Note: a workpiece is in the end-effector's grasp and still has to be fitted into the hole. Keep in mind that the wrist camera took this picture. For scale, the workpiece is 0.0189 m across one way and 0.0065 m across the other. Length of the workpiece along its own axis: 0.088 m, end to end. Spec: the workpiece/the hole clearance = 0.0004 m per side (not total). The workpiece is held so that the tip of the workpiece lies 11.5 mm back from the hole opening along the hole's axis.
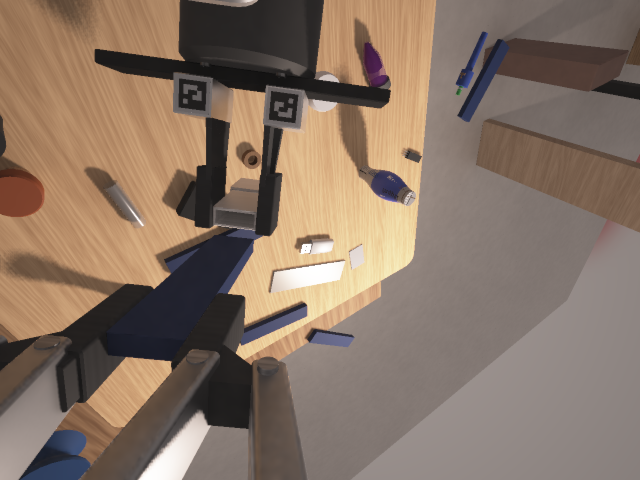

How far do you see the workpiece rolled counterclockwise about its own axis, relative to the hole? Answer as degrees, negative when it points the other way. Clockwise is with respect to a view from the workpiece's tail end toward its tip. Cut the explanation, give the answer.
1
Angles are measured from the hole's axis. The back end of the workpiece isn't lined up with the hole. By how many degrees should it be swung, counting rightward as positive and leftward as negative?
-2°
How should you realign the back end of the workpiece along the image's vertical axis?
Tilt it down
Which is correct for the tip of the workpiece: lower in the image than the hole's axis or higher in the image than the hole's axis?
Lower
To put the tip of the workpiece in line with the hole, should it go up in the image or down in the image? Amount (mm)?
Up, 9 mm
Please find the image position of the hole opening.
(234, 218)
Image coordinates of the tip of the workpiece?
(234, 243)
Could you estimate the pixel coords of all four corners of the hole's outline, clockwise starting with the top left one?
(215, 209), (254, 214), (253, 228), (215, 223)
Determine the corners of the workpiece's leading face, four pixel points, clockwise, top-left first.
(214, 234), (254, 238), (253, 251), (214, 247)
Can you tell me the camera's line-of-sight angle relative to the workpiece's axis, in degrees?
22°
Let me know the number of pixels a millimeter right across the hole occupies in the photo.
2.0
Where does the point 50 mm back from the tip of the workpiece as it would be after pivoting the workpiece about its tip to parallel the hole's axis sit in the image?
(196, 296)
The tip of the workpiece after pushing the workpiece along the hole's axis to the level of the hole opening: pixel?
(240, 234)
